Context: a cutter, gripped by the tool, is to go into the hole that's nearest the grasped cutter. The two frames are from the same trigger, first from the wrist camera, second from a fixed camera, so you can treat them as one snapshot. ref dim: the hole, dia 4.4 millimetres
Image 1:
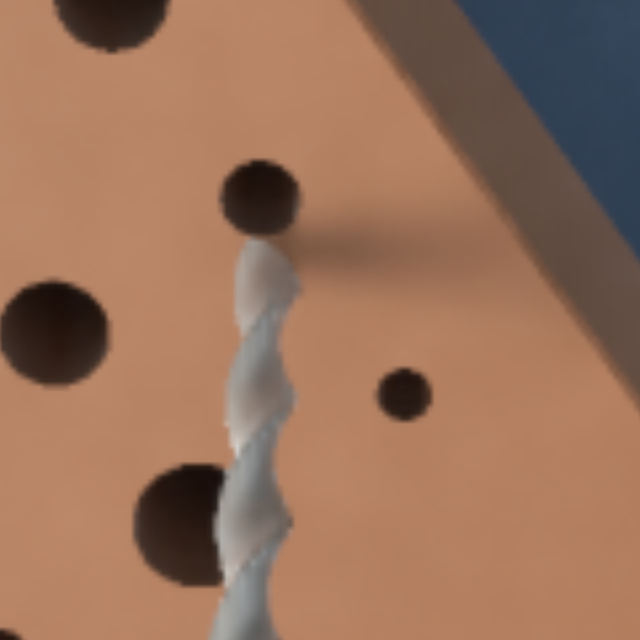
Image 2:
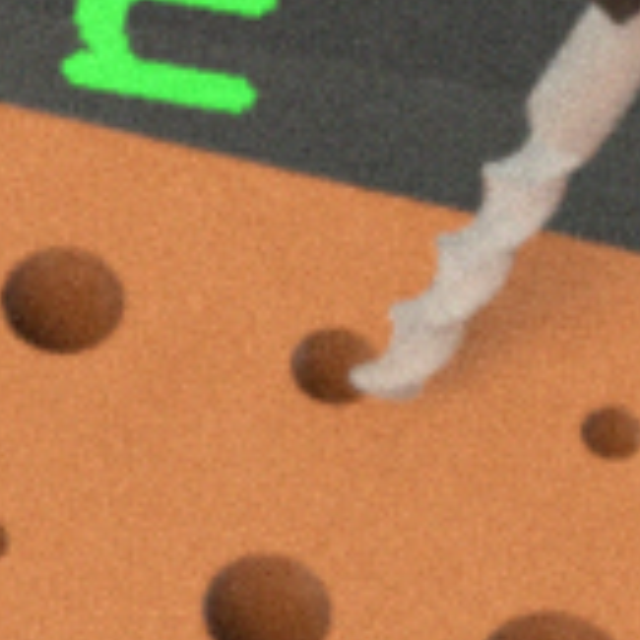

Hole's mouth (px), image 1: [260, 198]
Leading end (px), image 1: [269, 260]
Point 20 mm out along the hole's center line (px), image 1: [238, 345]
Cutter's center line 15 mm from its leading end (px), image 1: [259, 445]
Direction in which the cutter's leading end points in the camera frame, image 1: [-0.01, -0.47, 0.88]
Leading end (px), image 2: [385, 382]
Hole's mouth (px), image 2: [335, 365]
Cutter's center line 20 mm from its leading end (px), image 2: [485, 237]
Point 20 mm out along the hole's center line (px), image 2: [349, 139]
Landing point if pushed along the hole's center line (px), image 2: [384, 399]
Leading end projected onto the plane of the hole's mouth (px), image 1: [271, 250]
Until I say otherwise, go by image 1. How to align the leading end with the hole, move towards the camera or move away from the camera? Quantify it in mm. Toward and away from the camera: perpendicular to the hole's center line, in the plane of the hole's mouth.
2.8 mm towards
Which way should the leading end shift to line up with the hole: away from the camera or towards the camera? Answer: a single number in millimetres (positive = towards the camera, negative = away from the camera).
2.8
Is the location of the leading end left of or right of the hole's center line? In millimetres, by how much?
1.0 mm right
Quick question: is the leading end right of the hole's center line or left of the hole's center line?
Right
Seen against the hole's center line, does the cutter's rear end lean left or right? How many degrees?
3° right
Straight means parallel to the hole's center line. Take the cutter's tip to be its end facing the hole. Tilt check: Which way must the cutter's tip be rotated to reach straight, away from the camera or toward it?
The tip must be rotated 15° away from the camera.
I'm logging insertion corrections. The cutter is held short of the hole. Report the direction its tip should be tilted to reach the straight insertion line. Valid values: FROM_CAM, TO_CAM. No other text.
FROM_CAM
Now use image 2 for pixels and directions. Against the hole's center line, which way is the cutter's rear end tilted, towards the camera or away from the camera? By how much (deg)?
10° towards
